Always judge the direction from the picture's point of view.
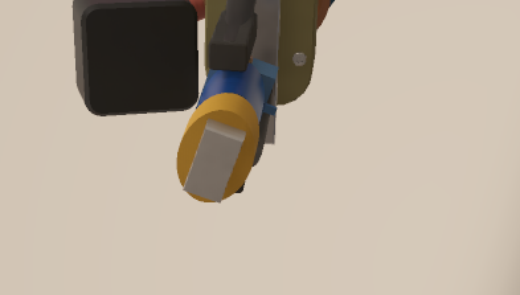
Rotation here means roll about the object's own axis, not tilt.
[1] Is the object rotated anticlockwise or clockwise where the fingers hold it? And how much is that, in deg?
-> clockwise, 17°
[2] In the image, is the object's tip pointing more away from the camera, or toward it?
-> toward
